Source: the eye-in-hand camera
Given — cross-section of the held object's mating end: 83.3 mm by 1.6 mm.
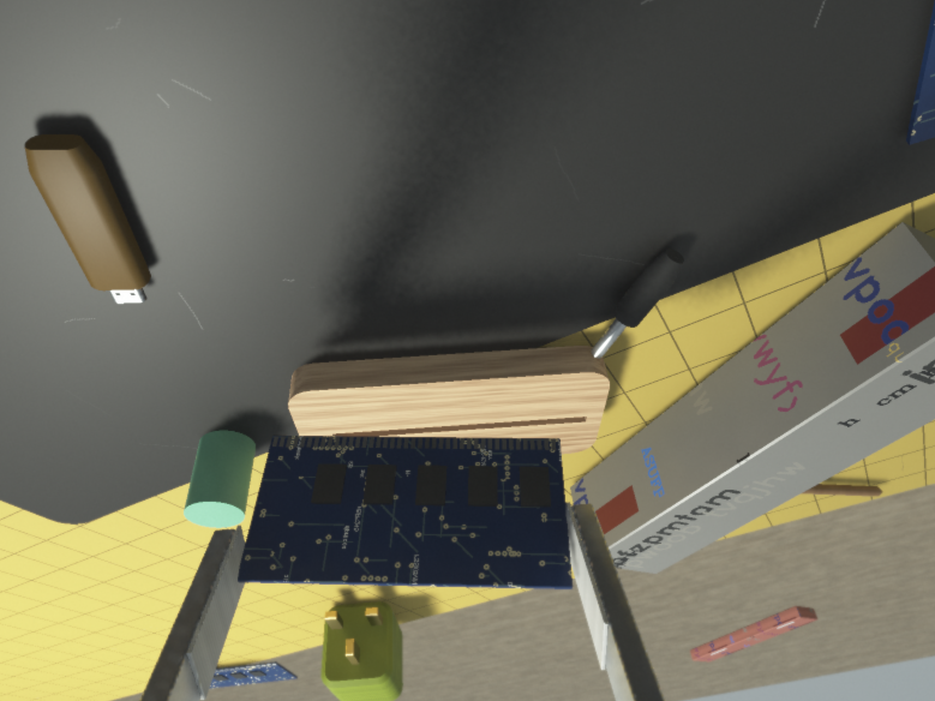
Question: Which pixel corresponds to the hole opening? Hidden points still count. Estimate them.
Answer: (460, 427)
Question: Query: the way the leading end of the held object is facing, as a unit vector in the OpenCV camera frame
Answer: [0.03, -0.76, 0.65]
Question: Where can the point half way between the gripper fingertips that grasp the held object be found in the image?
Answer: (406, 534)
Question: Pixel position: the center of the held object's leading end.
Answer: (415, 437)
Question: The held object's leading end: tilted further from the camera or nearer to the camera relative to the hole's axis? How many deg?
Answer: 0°
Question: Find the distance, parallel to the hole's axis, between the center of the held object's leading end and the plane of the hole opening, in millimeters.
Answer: 17 mm
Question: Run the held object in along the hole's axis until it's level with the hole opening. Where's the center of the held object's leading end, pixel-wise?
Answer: (414, 390)
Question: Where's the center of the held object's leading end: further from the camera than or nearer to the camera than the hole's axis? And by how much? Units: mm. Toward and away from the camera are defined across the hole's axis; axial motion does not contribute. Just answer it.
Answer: nearer, 22 mm
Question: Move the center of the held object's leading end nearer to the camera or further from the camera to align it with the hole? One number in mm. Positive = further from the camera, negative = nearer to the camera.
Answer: 22
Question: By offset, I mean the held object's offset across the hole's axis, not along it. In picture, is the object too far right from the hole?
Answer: No
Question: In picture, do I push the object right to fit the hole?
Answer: Yes
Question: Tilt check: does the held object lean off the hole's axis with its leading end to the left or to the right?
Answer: right
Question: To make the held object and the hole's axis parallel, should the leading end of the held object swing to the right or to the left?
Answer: left
